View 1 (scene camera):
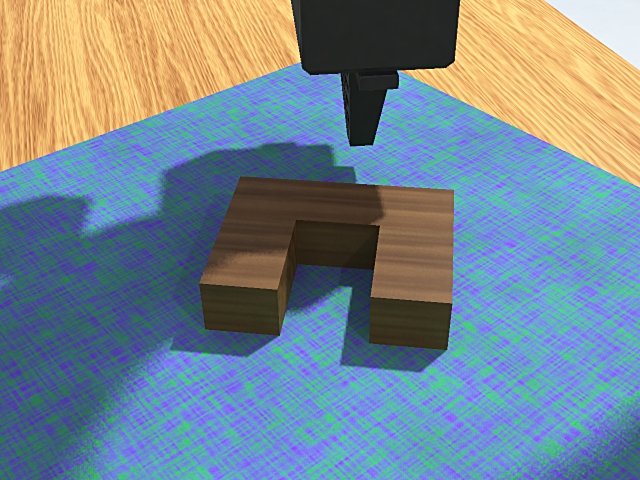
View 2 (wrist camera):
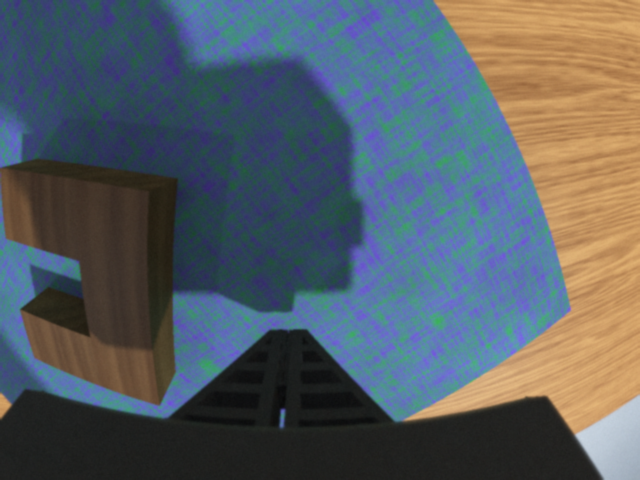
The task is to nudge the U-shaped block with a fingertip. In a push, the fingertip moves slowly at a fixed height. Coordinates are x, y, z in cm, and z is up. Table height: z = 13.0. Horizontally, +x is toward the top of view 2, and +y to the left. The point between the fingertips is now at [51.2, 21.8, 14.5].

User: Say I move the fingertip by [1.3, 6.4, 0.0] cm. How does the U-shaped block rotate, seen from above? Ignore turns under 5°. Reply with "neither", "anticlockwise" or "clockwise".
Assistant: neither

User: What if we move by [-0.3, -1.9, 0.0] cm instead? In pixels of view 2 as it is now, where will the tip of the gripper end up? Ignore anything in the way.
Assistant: [345, 347]

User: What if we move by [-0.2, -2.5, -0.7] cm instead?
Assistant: [359, 332]

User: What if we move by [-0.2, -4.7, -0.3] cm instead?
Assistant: [419, 336]
